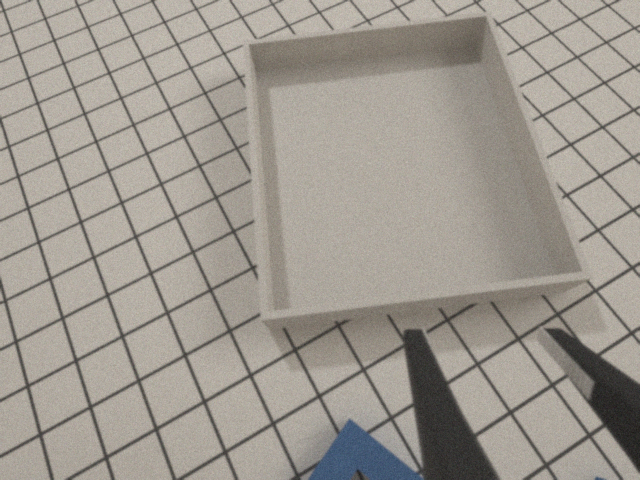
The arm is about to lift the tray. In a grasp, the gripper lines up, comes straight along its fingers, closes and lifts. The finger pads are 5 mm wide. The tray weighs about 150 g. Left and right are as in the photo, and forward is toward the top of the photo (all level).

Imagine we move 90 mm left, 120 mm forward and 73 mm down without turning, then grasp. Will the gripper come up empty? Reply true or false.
false

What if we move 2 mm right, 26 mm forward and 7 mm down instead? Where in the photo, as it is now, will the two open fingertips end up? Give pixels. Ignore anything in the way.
(419, 266) and (522, 265)

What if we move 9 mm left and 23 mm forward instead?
(393, 271) and (500, 269)

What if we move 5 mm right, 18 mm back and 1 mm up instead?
(446, 391) and (567, 391)

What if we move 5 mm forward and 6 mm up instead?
(425, 317) and (543, 316)
